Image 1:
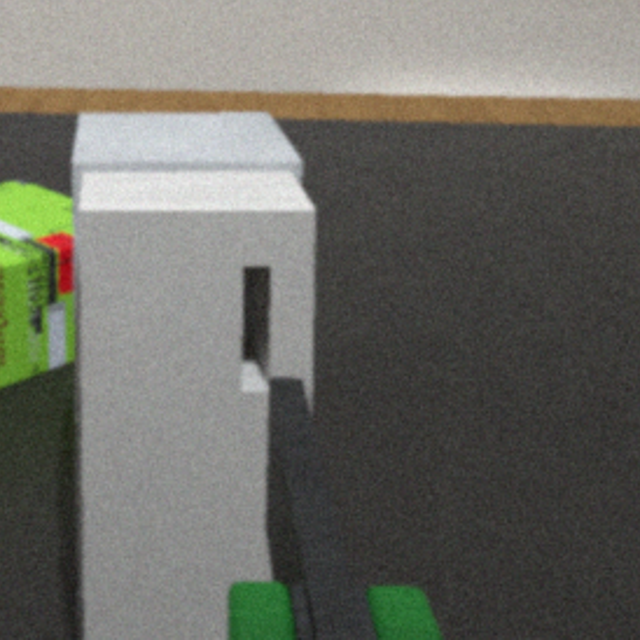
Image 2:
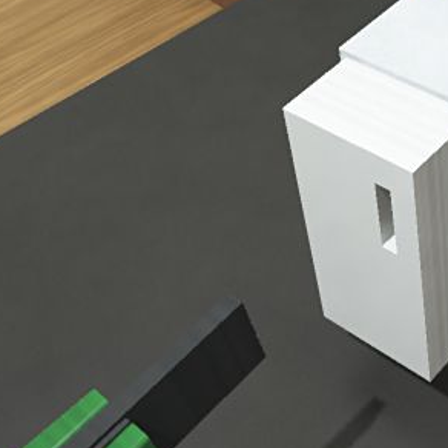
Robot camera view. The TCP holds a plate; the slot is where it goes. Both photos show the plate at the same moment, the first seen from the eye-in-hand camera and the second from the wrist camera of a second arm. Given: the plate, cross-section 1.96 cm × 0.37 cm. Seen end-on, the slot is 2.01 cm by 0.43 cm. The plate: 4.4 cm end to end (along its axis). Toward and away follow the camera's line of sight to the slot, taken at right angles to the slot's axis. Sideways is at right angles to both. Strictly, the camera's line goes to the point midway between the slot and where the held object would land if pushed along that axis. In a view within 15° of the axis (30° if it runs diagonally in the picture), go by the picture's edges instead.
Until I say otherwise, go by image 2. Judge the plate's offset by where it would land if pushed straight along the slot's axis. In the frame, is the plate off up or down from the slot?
up
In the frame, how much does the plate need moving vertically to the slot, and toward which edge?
4 mm, toward the bottom edge
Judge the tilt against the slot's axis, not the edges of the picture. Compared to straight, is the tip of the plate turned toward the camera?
Yes
